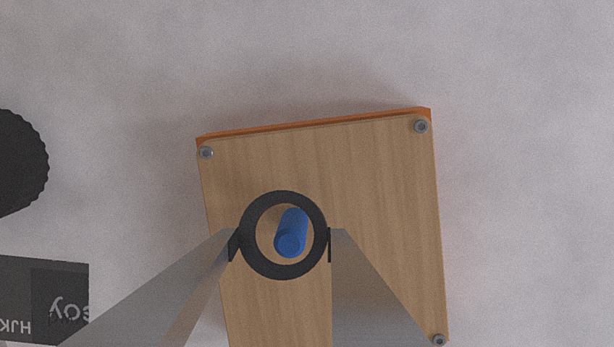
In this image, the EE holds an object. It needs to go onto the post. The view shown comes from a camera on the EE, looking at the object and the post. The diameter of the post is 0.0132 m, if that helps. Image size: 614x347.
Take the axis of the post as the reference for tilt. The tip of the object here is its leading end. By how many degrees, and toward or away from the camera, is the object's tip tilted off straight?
14.4 degrees, away from the camera.

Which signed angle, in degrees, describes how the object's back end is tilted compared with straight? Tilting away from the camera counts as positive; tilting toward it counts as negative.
-14.4°

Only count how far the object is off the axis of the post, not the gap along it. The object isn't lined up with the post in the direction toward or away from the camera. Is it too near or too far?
Too near

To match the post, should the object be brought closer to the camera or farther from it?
Farther
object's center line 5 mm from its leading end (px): x=283, y=234
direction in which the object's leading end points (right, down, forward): [0.10, 0.09, 0.99]
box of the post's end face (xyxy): [277, 234, 300, 255]
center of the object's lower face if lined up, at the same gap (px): x=286, y=254
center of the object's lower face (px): x=285, y=233

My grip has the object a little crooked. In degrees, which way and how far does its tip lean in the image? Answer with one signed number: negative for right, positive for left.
-7.2°
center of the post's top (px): x=288, y=244
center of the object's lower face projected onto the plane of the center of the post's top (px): x=287, y=225
